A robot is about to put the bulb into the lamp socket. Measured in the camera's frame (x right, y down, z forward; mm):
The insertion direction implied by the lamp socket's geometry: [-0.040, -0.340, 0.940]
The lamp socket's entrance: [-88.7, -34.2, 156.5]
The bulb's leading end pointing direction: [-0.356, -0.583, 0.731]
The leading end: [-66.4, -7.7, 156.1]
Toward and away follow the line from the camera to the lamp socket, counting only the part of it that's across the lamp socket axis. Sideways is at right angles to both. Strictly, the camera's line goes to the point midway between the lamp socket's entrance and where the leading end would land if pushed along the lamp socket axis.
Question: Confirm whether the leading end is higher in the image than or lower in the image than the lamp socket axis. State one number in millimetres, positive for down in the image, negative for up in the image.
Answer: 31.7
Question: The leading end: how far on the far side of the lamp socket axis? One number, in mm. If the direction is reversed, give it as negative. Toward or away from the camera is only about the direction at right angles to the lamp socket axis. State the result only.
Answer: -9.3
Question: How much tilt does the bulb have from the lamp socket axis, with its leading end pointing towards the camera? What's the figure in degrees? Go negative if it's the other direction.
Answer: -10
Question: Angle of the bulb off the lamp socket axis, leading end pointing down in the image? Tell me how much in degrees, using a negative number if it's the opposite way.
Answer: -24
